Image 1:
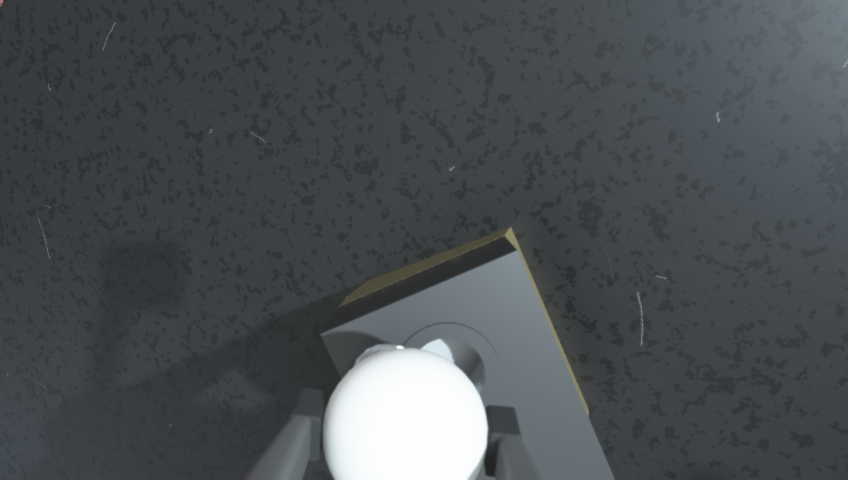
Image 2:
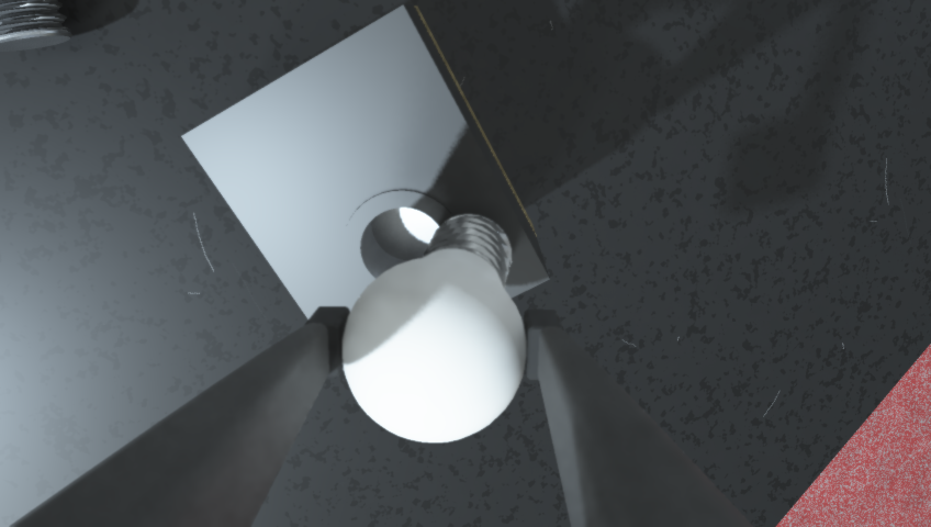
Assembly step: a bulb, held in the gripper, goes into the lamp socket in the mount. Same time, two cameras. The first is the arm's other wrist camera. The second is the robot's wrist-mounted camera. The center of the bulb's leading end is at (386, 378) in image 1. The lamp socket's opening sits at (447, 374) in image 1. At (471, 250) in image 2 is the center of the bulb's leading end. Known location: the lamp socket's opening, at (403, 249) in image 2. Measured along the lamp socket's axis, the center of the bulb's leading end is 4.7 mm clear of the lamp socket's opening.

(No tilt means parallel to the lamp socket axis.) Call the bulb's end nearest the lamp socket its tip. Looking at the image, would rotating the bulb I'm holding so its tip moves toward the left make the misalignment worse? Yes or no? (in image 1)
Yes

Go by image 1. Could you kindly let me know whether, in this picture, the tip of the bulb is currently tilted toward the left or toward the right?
The tip is tilted toward the left.

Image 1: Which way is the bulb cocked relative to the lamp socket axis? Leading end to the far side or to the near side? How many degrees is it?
7 degrees to the far side

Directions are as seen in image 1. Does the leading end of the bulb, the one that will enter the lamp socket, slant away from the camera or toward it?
away
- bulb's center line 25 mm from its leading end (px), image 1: (394, 398)
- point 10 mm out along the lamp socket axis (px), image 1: (448, 385)
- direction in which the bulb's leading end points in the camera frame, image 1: [-0.16, -0.03, 0.99]
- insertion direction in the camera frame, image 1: [0.03, -0.13, 0.99]
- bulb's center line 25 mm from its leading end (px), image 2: (457, 289)
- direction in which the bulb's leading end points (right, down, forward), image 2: [0.17, -0.45, 0.88]
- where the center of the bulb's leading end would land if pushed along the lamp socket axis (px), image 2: (471, 245)
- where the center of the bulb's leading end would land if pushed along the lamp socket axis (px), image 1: (387, 373)

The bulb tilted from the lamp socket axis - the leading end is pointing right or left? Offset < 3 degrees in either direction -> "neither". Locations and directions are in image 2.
right
